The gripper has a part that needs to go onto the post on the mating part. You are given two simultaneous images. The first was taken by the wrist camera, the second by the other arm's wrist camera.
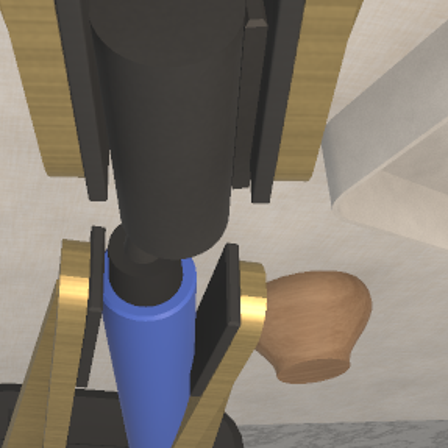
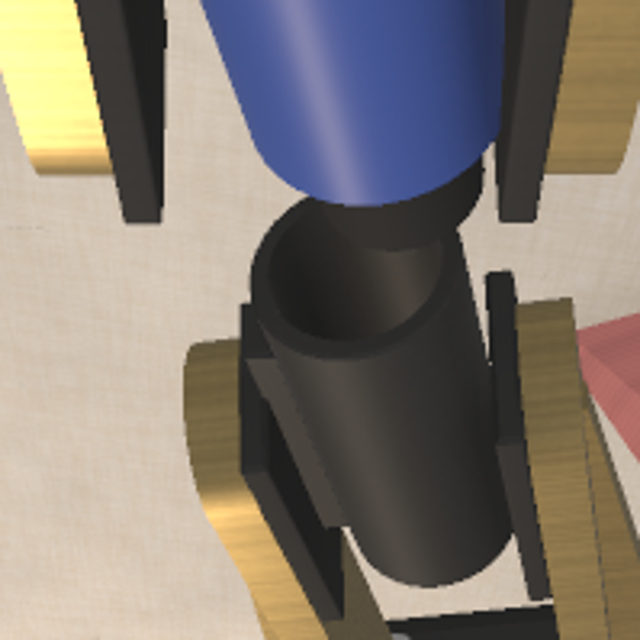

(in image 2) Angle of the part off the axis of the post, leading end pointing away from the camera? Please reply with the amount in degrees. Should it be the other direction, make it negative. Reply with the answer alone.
+2

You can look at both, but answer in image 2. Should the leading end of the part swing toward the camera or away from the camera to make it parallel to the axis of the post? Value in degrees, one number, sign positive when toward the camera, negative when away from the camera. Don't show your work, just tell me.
+2

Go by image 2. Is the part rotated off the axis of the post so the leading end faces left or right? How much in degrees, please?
0 degrees

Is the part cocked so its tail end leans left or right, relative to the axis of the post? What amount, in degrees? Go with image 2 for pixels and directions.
0 degrees
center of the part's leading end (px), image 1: [174, 212]
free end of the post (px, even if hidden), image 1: [141, 226]
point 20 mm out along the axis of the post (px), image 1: [134, 135]
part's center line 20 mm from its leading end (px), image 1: [171, 121]
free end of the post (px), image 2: [415, 230]
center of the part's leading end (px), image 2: [354, 265]
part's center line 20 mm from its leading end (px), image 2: [401, 410]
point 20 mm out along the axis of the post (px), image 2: [452, 377]
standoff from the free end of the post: 0.34 cm
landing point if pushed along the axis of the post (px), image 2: [345, 237]
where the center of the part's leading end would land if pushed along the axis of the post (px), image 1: [175, 225]
